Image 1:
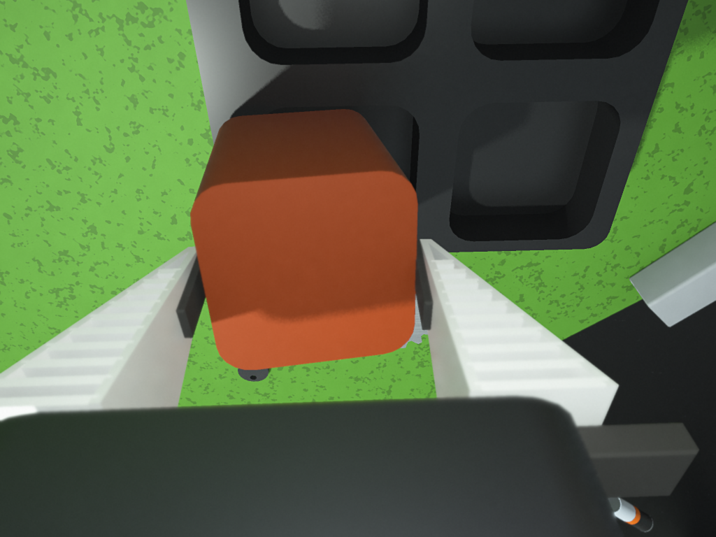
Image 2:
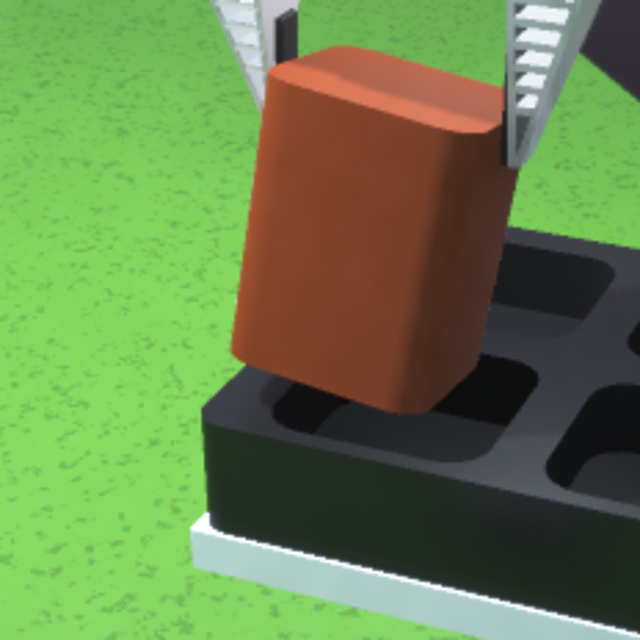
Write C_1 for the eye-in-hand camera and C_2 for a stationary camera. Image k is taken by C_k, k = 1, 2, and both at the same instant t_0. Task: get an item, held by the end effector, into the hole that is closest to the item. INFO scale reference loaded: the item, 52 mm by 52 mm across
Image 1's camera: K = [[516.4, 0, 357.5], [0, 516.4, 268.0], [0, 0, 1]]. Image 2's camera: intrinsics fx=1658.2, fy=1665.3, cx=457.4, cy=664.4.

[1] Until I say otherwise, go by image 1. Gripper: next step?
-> Swing the item's back end 6 deg left and 9 deg farther from the camera, pivoting on its leading end. Move the item 14.6 mm right. Then slide it straight in.
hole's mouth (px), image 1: (340, 181)
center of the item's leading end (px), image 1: (299, 186)
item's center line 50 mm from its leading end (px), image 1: (308, 249)
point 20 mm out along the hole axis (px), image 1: (340, 209)
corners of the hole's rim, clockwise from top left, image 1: (253, 108), (421, 104), (412, 242), (272, 246)
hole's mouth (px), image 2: (408, 393)
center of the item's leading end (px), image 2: (357, 356)
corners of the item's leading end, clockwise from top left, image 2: (217, 354), (304, 298), (485, 357), (417, 421)
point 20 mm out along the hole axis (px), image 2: (409, 319)
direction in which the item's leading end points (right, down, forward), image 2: [-0.20, 0.83, 0.52]
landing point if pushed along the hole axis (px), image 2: (357, 379)
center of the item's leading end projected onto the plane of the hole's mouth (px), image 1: (300, 178)
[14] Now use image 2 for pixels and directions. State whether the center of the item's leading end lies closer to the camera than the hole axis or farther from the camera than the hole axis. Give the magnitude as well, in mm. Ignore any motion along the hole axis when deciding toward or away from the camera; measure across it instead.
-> farther, 7.1 mm
